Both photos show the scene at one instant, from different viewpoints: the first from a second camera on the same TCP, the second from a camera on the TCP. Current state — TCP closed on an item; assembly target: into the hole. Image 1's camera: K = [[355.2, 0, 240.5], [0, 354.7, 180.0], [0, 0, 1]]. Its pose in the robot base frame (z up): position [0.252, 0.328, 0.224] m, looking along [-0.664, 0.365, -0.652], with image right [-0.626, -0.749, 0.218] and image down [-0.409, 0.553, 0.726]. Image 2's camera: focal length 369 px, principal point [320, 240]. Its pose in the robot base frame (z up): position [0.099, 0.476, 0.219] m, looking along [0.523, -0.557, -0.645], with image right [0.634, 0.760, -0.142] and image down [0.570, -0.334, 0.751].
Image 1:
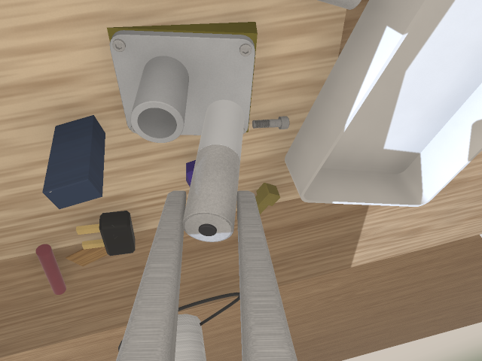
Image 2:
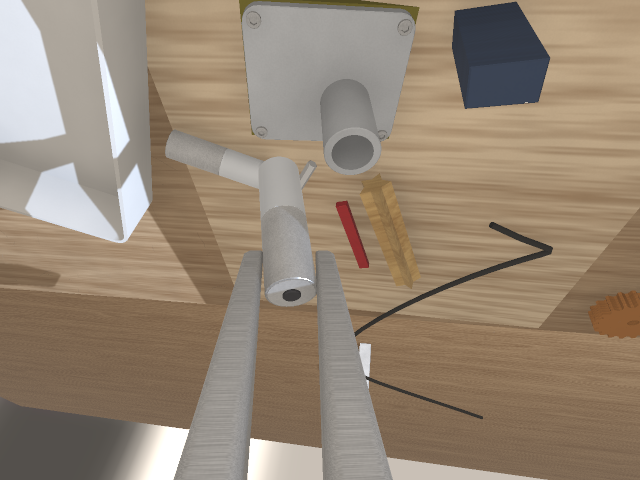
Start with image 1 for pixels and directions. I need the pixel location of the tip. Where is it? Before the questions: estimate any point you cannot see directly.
[225, 115]
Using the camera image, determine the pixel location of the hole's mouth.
[157, 123]
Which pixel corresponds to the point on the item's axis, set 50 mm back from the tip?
[212, 195]
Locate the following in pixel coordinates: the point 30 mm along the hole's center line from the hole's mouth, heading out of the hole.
[149, 166]
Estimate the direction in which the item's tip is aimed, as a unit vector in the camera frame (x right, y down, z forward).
[0.06, -0.74, 0.67]
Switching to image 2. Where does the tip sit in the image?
[278, 172]
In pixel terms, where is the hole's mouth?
[352, 153]
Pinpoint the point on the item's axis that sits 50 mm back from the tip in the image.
[287, 259]
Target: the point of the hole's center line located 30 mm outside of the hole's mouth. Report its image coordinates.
[359, 199]
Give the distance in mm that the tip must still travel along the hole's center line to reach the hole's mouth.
4 mm
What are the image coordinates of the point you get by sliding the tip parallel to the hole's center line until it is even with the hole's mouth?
[278, 167]
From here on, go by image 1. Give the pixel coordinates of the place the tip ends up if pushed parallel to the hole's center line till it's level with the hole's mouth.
[225, 110]
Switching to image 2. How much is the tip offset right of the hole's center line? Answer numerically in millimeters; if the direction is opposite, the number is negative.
-34
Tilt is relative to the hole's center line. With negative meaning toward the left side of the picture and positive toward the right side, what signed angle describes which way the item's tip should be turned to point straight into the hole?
+5.9°
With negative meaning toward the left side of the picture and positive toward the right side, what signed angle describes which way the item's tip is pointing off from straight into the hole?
-5.9°
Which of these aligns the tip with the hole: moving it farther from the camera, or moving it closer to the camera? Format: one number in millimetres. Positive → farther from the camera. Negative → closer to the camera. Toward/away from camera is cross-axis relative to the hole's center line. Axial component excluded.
-6
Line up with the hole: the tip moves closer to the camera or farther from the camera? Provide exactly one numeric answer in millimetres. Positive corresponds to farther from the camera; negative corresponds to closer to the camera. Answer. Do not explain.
-6
